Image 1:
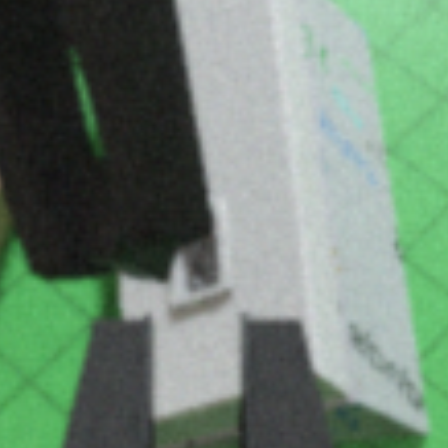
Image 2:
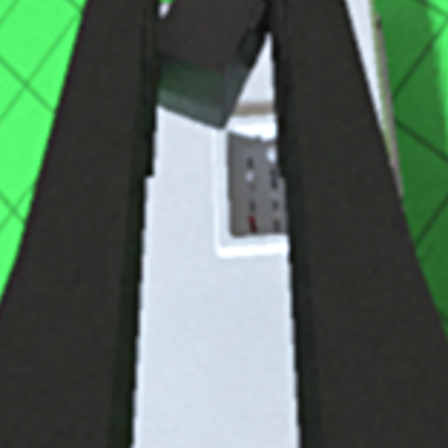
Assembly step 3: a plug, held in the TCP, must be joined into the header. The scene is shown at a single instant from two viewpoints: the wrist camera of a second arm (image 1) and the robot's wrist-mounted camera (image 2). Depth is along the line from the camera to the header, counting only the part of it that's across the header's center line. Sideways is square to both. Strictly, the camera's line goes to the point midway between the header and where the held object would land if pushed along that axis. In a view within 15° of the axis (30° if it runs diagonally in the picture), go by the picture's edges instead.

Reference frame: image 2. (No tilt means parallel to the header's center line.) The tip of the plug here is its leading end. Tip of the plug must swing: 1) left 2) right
2

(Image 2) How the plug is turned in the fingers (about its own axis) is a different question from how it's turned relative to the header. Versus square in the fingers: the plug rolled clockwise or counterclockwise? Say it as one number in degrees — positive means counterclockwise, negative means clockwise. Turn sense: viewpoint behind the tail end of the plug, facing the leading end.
-23

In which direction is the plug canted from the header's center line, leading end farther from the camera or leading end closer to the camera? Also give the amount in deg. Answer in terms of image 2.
0 degrees

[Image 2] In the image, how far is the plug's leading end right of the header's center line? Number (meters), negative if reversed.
-0.0026

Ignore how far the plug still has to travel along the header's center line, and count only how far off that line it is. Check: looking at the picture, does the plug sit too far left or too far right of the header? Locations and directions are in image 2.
Too far left

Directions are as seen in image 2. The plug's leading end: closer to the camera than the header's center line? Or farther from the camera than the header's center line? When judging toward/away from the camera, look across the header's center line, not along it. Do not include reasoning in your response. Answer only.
farther

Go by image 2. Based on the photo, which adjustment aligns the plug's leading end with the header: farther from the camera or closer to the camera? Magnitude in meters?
closer, 0.0069 m

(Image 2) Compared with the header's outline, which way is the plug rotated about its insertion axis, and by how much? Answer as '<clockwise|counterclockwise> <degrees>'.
clockwise 25

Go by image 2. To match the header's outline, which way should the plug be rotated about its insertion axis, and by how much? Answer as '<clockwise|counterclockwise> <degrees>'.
counterclockwise 25
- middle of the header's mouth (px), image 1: (195, 252)
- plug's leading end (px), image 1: (162, 238)
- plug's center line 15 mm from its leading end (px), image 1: (104, 206)
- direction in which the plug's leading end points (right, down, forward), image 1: [0.58, 0.29, 0.76]
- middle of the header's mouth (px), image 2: (260, 179)
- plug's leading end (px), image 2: (215, 69)
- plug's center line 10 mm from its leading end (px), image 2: (215, 25)
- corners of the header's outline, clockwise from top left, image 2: (224, 127), (290, 122), (298, 233), (229, 238)
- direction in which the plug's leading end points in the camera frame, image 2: [0.00, 0.60, 0.80]
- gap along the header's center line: 0.0183 m
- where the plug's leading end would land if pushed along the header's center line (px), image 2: (230, 135)
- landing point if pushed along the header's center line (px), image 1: (216, 279)
